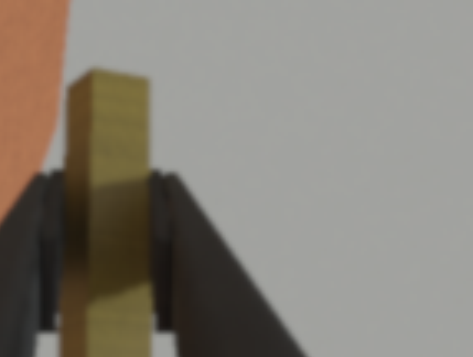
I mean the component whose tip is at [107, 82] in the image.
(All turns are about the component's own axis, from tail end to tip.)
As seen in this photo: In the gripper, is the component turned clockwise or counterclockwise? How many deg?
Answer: 26° clockwise

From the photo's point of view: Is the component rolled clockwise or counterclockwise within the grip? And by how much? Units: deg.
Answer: 26° clockwise
